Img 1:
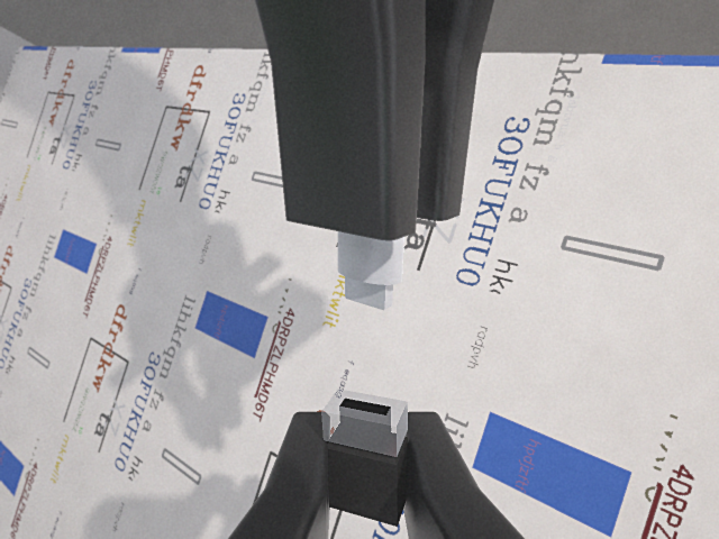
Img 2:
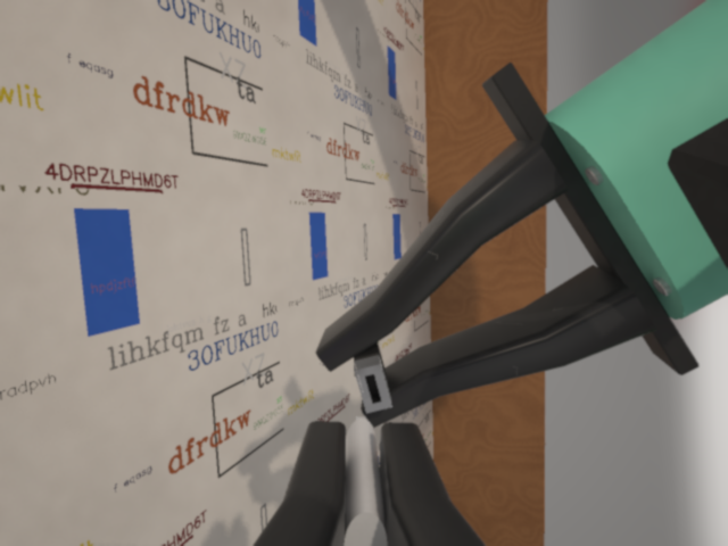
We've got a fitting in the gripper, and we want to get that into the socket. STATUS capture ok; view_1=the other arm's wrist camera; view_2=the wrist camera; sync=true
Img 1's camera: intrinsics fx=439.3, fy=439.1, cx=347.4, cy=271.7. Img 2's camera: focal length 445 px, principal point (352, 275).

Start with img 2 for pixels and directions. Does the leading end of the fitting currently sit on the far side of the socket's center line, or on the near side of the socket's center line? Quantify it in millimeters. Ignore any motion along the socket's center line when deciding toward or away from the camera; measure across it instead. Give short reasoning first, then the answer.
Img 2: tip at (360, 432), socket at (373, 389)
Img 1: tip at (368, 302), socket at (364, 406)
Let g be the gap along the axis, d the offset away from img 2's camera, and s the offset to the right in img 2
s ≈ -4.4 mm
In img 2 it looks 10.1 mm out along the axis: 0.48 g + 0.88 d + 0.03 s = 10.1
In img 1 it looks 18.2 mm out along the axis: 0.82 g + 0.29 d - 0.49 s = 18.2
Solving: g = 19.1 mm, d = 1.2 mm
So: 1.2 mm to the far side
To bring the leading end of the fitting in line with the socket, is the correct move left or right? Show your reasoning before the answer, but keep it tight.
Tip at (360, 432), socket at (373, 389)
Gap along the axis ≈ 19.1 mm
Pushed straight in, it lands at (358, 393)
Its miss has a component of 15.0 px left
Scale that way ≈ 3.42 px/mm
Offset = 15.0 / 3.42 = 4.4 mm
So: Right
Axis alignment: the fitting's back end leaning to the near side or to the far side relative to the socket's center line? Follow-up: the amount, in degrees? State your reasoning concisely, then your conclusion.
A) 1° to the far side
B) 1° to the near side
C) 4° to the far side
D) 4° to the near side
If it were straight, the fitting would be seen about 34° from end-on
It's seen about 30° from end-on
Its back end leans 34 - 30 = 4° to the near side, so its tip points to the far side
So: D
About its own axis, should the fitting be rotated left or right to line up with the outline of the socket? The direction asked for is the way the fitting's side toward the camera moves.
Left
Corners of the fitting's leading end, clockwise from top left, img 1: (346, 298), (353, 294), (390, 306), (383, 310)
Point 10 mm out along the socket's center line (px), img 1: (363, 358)
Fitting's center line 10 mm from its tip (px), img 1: (369, 250)
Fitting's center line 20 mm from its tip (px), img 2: (362, 483)
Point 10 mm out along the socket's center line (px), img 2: (375, 407)
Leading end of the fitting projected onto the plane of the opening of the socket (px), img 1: (370, 393)
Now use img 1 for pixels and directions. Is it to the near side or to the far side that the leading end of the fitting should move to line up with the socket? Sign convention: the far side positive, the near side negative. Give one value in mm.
-4.4
